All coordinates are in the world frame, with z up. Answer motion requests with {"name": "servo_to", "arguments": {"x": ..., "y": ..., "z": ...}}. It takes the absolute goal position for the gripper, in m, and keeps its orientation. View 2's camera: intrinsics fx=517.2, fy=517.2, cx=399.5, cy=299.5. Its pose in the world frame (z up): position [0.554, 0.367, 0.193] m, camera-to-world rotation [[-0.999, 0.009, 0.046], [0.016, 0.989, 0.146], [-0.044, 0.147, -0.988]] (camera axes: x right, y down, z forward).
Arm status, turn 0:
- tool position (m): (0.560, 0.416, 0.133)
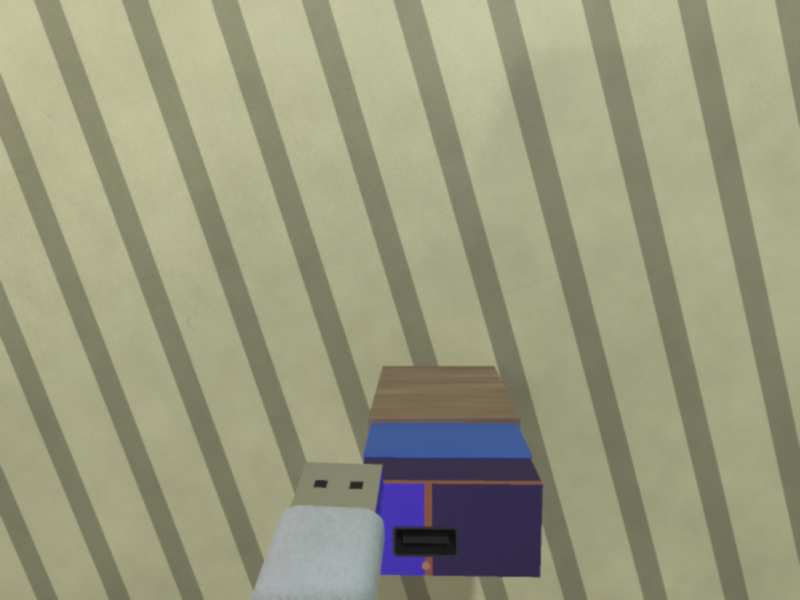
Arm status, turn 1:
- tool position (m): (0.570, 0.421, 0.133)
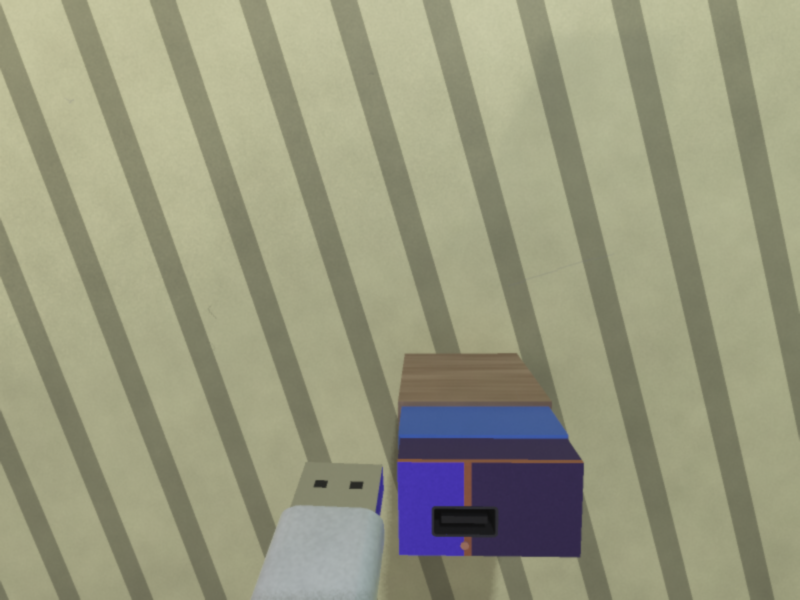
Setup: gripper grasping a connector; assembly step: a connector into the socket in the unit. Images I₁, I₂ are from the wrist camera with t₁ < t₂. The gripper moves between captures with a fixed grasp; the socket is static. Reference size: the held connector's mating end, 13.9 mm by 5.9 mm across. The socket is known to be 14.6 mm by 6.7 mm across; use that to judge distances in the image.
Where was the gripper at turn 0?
(0.560, 0.416, 0.133)
